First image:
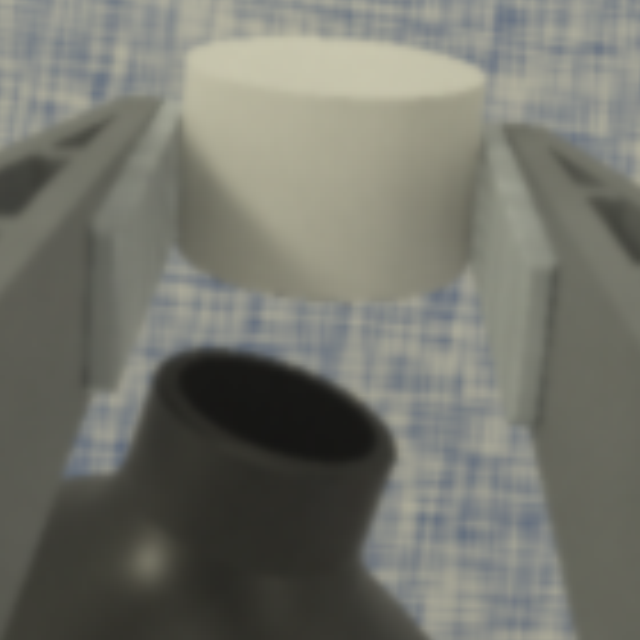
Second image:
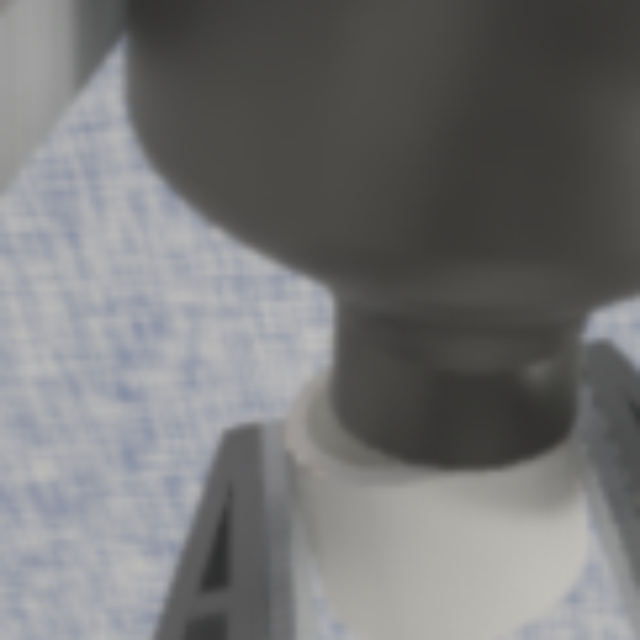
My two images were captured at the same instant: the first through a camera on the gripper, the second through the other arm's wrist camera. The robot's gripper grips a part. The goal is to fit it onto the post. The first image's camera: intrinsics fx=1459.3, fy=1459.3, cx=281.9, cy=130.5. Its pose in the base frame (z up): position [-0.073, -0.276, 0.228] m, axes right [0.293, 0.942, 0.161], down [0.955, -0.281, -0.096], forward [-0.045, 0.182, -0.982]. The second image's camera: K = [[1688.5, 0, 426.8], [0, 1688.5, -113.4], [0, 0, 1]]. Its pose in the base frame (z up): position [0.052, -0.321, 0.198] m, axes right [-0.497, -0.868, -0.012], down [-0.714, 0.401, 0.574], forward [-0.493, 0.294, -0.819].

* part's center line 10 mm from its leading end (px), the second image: (439, 483)
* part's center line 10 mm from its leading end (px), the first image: (329, 152)
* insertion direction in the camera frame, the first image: [-0.31, 0.92, 0.22]

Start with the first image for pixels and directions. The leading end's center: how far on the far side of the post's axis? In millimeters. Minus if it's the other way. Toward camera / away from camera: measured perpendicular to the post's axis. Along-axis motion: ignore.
16.7

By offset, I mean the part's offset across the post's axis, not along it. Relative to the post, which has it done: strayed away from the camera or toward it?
away
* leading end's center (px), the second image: (420, 397)
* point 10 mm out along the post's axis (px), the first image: (314, 303)
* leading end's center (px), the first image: (321, 252)
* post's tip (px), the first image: (277, 406)

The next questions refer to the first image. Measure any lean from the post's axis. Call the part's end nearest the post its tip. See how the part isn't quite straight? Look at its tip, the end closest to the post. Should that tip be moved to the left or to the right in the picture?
Left
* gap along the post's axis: 9.4 mm
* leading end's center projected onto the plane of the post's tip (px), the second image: (426, 311)
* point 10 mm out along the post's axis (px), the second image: (445, 502)
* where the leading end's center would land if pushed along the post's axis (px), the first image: (291, 339)
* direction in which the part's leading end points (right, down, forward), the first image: [-0.06, 0.97, 0.24]

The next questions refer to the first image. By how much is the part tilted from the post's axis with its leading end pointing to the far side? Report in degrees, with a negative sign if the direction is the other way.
2.1
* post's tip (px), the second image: (453, 403)
